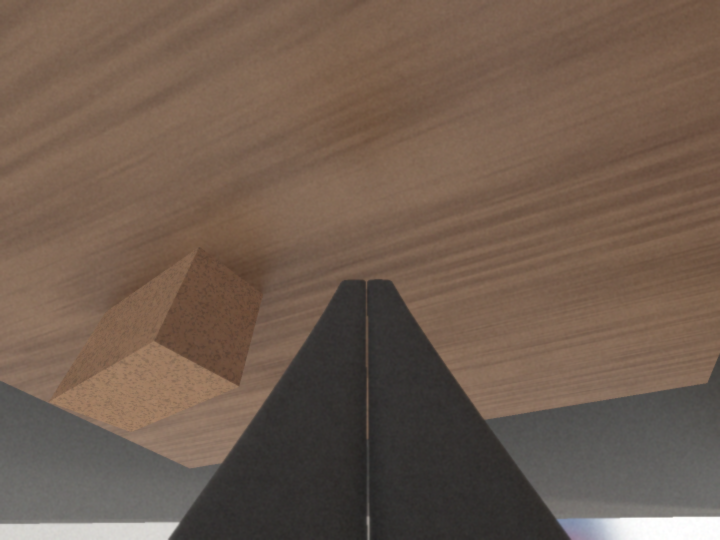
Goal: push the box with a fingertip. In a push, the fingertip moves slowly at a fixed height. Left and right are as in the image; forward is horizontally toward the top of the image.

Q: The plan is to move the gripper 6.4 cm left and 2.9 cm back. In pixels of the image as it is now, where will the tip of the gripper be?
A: (157, 351)

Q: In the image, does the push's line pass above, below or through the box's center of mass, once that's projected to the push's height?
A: Above it

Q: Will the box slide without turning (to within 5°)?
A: No.

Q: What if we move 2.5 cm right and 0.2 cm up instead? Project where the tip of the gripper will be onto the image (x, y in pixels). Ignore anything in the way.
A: (466, 294)

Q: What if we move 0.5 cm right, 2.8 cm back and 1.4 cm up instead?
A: (383, 393)

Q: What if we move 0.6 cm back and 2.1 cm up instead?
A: (366, 374)

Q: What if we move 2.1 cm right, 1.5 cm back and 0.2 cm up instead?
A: (441, 331)

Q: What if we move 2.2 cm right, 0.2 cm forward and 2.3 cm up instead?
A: (475, 363)

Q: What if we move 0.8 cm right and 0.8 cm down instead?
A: (397, 265)

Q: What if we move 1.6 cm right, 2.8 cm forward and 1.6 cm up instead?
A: (461, 245)
